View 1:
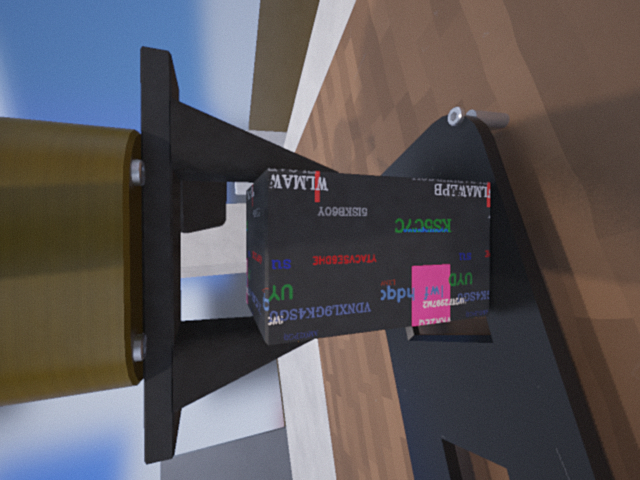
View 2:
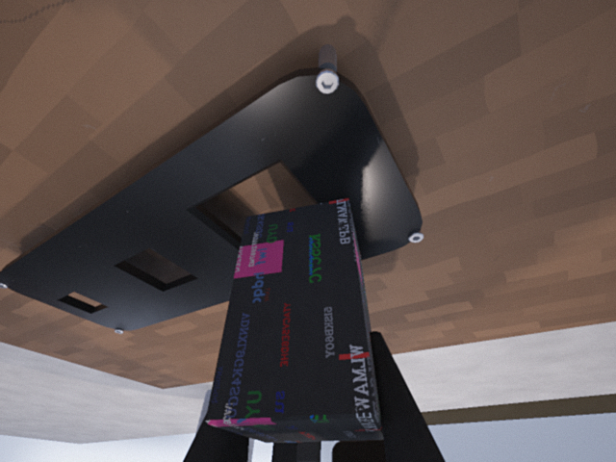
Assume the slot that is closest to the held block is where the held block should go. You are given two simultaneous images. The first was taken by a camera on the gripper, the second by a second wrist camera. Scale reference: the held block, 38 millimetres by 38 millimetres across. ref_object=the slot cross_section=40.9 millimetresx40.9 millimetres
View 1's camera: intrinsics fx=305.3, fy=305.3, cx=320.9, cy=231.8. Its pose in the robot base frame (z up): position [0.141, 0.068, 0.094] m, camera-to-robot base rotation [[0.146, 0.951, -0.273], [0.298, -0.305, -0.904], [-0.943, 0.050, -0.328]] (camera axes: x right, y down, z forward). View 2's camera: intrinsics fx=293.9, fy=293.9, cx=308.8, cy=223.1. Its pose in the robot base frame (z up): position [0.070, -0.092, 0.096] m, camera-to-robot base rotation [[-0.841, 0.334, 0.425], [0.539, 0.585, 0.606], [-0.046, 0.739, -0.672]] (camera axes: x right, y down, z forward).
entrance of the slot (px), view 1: (427, 279)
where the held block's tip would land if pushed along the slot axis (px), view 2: (308, 236)
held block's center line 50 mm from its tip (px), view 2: (308, 372)
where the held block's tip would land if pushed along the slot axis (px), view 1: (446, 245)
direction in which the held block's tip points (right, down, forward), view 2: [0.00, -0.74, 0.67]
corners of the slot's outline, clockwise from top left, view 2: (193, 210), (279, 165), (339, 237), (261, 264)
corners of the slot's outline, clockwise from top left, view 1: (389, 242), (450, 209), (486, 336), (409, 335)
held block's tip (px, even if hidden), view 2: (308, 239)

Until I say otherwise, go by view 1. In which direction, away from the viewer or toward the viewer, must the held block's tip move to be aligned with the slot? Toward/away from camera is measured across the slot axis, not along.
away

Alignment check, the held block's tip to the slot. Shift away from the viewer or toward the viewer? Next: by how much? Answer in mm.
away, 13 mm

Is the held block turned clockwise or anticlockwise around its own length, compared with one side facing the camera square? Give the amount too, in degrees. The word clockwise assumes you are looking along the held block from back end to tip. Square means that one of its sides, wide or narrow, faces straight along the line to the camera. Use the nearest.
clockwise, 4.3 degrees
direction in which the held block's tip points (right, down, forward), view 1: [0.94, -0.01, 0.34]
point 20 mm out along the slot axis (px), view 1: (381, 285)

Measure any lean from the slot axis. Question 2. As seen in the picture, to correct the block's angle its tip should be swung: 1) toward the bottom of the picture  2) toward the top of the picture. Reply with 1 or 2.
2

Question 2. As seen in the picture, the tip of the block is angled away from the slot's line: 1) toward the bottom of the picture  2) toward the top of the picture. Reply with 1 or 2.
1
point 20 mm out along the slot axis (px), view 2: (261, 267)
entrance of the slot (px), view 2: (269, 224)
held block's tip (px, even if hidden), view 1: (443, 245)
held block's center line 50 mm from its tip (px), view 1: (304, 249)

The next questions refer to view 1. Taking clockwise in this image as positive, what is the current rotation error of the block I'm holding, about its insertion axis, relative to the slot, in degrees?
+18.7°

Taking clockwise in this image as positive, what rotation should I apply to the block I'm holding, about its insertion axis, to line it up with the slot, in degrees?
-18.7°

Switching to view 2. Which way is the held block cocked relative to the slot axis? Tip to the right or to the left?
left

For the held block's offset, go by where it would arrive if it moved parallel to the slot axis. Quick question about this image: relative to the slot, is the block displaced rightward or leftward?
It's displaced rightward.
